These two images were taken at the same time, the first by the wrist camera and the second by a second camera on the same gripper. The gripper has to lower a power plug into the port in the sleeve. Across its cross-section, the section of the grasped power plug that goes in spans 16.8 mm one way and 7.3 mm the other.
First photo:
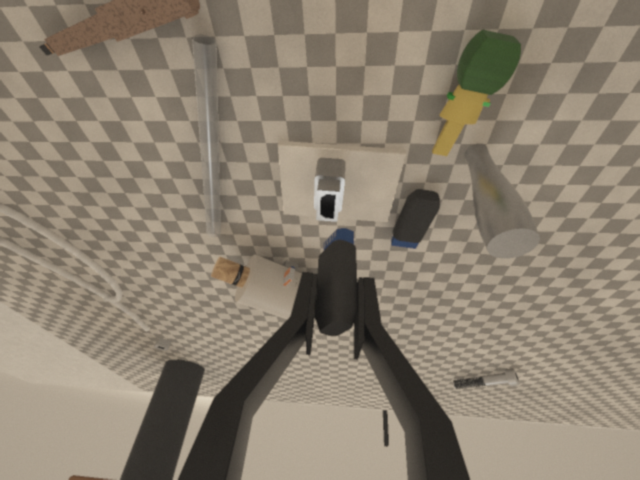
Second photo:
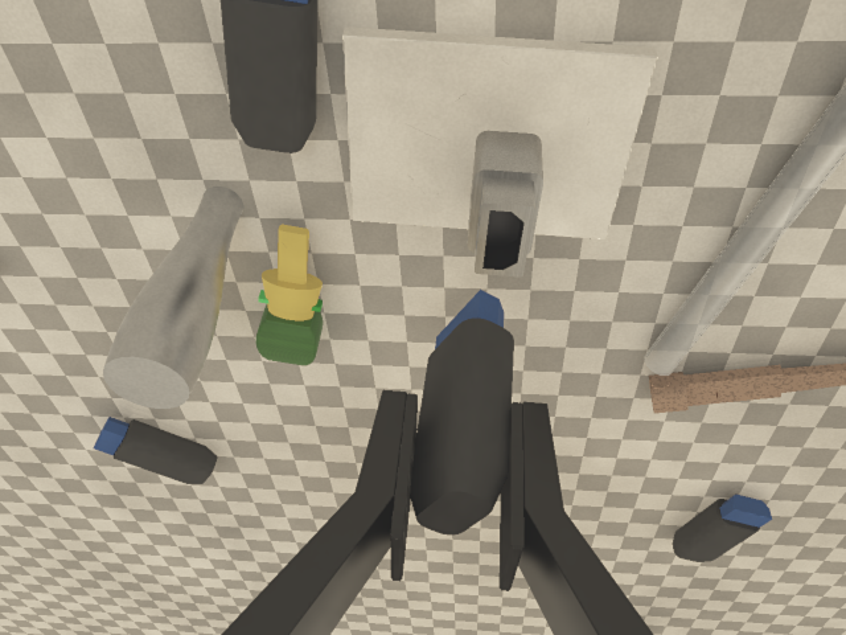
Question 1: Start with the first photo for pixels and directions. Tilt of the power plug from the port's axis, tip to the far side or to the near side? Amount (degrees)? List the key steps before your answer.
If it were straight, the power plug would be seen about 49° from end-on
It's seen about 51° from end-on
Its rear end leans 51 - 49 = 2° to the far side, so its tip points to the near side
So: near side, 2°

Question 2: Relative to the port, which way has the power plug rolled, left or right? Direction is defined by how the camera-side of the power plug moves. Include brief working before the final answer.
Across its tip, its midline runs from (330, 235) to (343, 240)
Matched to the port, that would run from (329, 237) to (344, 238)
So it's rolled about 28° right
So: right

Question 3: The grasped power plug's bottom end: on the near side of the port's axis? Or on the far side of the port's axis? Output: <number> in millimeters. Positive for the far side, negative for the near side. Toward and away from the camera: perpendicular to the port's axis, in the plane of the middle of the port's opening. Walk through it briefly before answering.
The first photo: tip at (337, 238), port at (327, 206)
The second photo: tip at (473, 320), port at (503, 241)
Let g be the gap along the axis, d the offset away from the first photo's camera, and s the offset to the right in the first photo
s ≈ 5.8 mm
In the first photo it looks 13.8 mm out along the axis: 0.69 g + 0.72 d - 0.02 s = 13.8
In the second photo it looks 15.9 mm out along the axis: 0.66 g - 0.75 d - 0.08 s = 15.9
Solving: g = 22.4 mm, d = -2.1 mm
So: -2.1

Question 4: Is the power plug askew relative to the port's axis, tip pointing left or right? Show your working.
Tip at (337, 238)
30 mm back along its center line: (336, 296)
If it were straight, that would be at (333, 294)
The difference has a component of 2.9 px right
At about 2.5 px/mm, that's 2.9 / 2.5 = 1.2 mm
Its rear end leans asin(1.2 / 30) = 2° that way, so its tip points left
So: left

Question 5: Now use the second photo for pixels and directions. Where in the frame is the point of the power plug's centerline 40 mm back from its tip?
(455, 493)

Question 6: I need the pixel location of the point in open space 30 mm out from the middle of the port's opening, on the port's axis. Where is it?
(502, 344)

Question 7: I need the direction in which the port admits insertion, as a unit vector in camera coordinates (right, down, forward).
[0.08, -0.74, 0.67]

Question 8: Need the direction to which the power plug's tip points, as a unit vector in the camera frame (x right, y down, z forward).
[0.12, -0.71, 0.69]

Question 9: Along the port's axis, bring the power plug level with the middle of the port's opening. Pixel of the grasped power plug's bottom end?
(476, 247)

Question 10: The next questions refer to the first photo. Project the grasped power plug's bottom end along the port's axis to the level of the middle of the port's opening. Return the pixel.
(339, 204)

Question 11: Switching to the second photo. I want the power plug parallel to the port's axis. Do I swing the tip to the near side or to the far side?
near side

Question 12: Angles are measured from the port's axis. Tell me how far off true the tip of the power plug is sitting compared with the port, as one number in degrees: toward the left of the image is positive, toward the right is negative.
-2°
